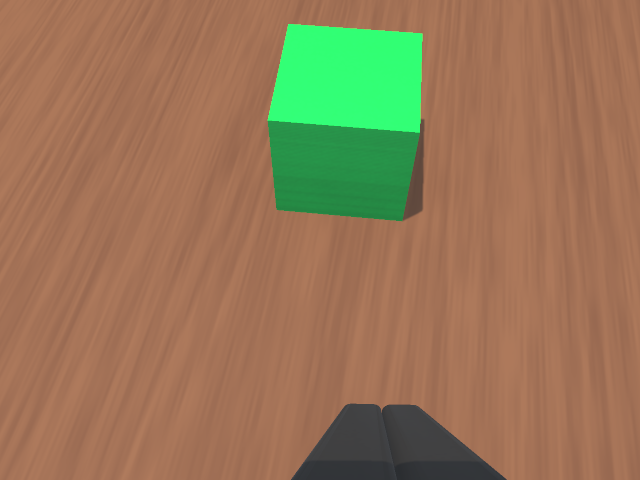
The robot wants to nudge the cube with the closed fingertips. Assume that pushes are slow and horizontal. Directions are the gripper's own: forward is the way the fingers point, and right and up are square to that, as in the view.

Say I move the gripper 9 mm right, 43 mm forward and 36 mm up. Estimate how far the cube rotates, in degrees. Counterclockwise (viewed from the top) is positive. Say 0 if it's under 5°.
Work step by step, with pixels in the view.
The push goes from (380, 418) to (411, 166).
In the view, it goes mostly up.
The center of mass is at (346, 125). Projected to the push's height, it's at (345, 150).
The push's line passes right of the center of mass.
Pushing up, right of the center of mass, turns it counterclockwise.
Answer: 25
